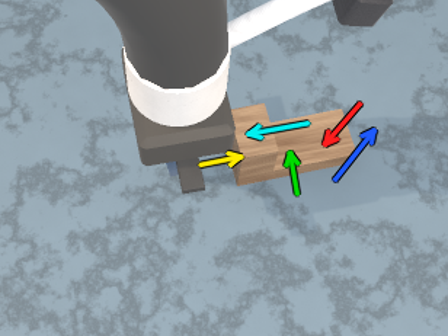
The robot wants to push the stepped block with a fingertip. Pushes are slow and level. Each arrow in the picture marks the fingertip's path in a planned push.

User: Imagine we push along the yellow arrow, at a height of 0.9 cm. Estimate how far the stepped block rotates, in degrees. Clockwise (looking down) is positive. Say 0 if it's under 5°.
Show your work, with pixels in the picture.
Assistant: The push goes from (200, 164) to (240, 156).
In the picture, it goes mostly right.
The center of mass is at (275, 144). Projected to the push's height, it's at (274, 149).
The push's line passes through the center of mass.
Pushing right, through the center of mass, slides it with almost no turn.
Answer: 0
